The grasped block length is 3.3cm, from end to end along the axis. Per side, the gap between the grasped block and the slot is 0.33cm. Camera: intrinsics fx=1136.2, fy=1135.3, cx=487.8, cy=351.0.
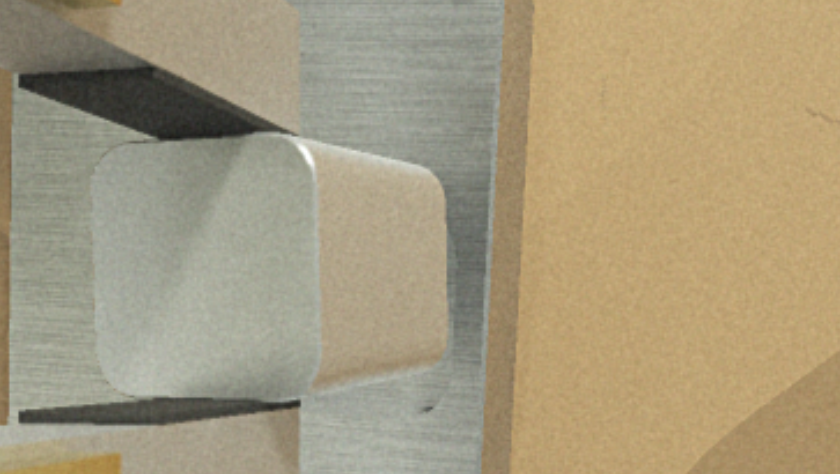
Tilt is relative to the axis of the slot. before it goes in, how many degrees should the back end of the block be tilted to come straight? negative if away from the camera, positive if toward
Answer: +7°
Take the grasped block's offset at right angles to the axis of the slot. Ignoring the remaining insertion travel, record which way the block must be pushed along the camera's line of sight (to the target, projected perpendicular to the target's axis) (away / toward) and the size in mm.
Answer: Away, 11.2 mm
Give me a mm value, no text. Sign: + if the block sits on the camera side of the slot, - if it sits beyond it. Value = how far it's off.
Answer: 11.2
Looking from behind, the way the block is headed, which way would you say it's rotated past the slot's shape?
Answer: Counterclockwise.
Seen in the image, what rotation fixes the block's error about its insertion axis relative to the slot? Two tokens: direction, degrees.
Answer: clockwise 4
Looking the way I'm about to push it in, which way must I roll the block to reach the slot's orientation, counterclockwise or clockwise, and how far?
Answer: Clockwise, 4°.
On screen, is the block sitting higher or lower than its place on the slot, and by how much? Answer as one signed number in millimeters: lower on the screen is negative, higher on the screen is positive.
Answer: +5.6 mm
